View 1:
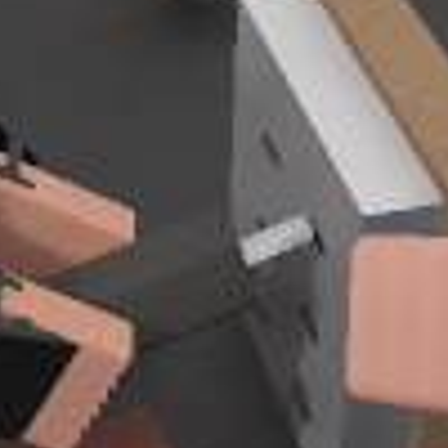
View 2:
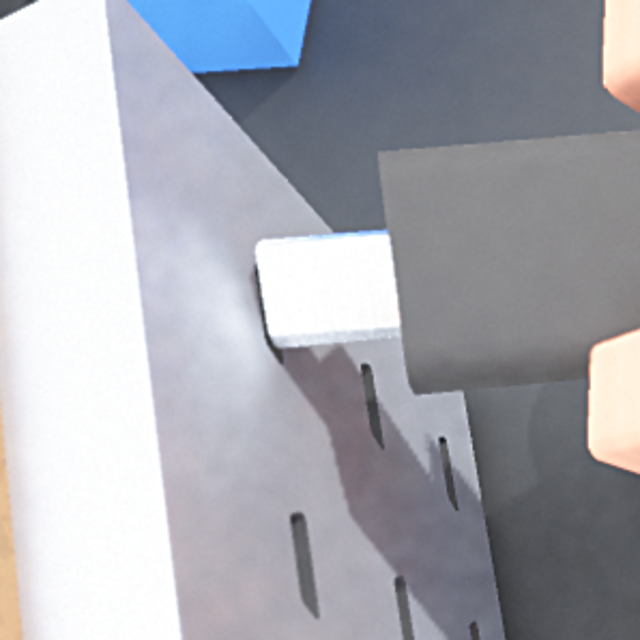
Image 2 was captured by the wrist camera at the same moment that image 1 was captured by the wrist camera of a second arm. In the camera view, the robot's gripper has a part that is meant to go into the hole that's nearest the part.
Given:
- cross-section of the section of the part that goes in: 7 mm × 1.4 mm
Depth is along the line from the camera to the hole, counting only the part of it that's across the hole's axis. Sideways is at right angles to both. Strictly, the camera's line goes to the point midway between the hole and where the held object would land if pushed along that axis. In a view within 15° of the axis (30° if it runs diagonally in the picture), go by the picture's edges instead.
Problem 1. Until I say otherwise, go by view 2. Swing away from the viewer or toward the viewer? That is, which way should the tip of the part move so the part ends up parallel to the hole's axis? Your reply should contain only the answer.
Away
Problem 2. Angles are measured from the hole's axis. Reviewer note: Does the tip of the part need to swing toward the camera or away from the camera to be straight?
The tip needs to swing 14° away from the camera.
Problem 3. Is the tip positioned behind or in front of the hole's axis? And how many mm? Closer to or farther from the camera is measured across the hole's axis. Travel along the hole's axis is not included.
1.6 mm in front
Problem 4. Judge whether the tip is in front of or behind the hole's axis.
In front
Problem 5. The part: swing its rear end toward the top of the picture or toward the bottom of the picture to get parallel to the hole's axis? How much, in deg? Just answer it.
14° up
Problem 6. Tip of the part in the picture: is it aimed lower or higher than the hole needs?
higher
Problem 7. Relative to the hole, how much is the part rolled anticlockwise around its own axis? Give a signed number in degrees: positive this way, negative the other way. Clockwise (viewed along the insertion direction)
23
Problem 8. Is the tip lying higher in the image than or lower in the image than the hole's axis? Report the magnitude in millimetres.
1.1 mm higher
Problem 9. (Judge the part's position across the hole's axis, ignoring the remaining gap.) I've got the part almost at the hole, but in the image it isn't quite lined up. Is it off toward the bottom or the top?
top
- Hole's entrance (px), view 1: [315, 235]
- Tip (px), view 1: [309, 225]
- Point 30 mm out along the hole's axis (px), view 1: [86, 275]
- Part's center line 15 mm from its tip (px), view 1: [201, 270]
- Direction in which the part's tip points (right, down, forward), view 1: [0.92, -0.38, 0.05]
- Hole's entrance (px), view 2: [268, 310]
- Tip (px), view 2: [264, 293]
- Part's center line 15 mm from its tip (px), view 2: [480, 274]
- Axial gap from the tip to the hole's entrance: 0.9 mm
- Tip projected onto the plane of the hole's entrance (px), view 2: [253, 298]
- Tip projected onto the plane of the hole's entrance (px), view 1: [316, 223]
